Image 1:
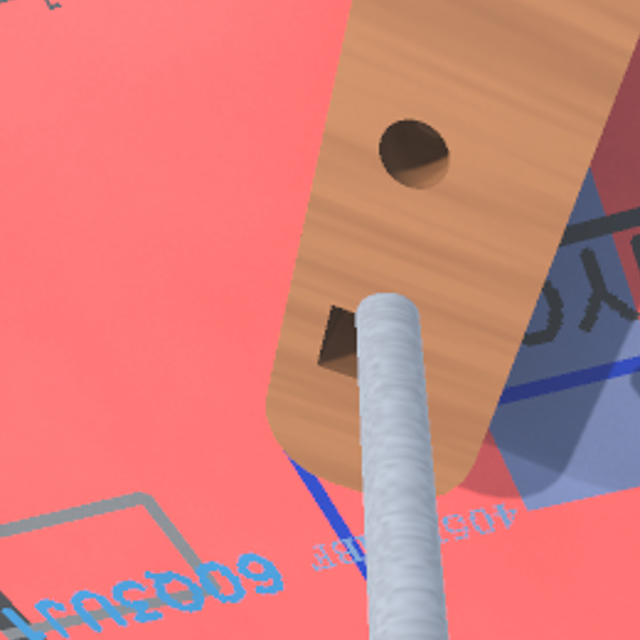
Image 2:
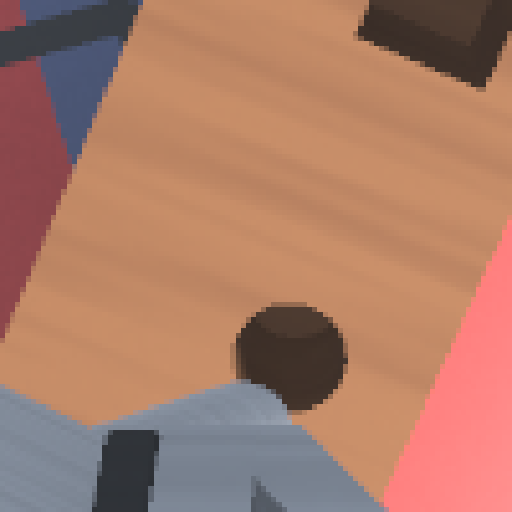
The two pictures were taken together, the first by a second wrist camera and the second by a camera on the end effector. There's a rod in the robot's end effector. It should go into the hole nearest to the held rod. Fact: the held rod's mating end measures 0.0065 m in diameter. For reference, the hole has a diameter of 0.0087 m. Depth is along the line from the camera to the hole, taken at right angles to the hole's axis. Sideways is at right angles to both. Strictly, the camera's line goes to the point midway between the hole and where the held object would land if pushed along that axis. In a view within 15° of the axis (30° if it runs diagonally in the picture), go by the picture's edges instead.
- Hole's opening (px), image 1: (414, 155)
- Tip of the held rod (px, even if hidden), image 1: (387, 313)
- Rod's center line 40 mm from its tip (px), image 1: (409, 635)
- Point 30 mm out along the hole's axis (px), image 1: (361, 260)
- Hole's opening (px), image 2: (289, 358)
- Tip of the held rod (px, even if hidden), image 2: (243, 434)
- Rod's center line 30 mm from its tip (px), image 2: (89, 498)
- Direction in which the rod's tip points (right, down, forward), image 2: [0.17, 0.05, 0.98]
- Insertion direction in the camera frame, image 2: [-0.03, -0.20, 0.98]
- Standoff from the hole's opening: 31.0 mm
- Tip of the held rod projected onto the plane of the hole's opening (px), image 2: (262, 288)
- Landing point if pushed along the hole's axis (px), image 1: (436, 198)
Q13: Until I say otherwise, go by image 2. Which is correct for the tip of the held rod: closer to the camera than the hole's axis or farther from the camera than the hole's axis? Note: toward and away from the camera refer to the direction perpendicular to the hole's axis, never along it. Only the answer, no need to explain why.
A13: Closer
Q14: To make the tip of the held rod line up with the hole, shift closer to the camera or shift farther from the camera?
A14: Farther
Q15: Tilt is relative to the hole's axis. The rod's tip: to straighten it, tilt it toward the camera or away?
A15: Toward, by 13°.
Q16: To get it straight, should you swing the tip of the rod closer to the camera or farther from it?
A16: closer
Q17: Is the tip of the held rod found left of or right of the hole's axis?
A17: Left
